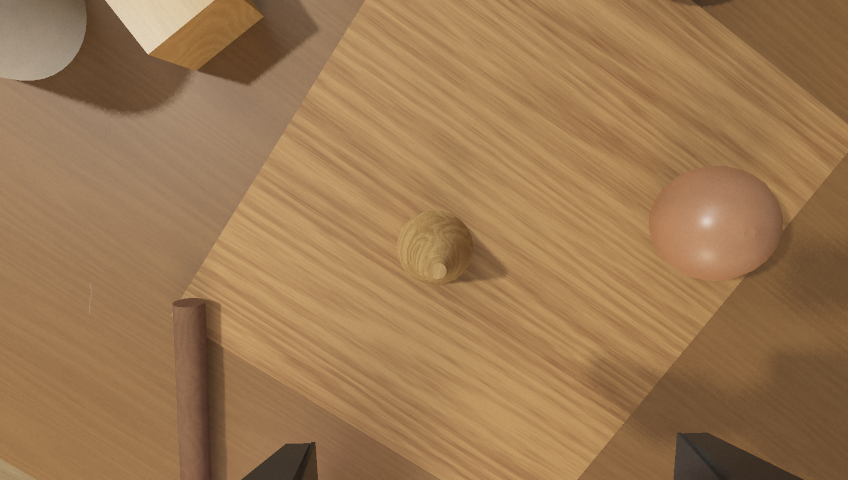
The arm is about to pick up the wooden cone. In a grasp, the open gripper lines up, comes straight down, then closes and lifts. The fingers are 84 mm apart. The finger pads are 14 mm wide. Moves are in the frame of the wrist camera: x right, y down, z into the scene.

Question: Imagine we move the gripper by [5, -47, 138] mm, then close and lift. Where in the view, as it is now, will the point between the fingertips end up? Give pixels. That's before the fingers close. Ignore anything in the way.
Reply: [467, 250]

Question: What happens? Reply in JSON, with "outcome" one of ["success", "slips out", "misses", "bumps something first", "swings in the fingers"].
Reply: {"outcome": "success"}

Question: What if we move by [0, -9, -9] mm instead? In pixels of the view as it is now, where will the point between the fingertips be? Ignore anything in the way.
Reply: [502, 440]

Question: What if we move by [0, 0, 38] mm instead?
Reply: [478, 408]
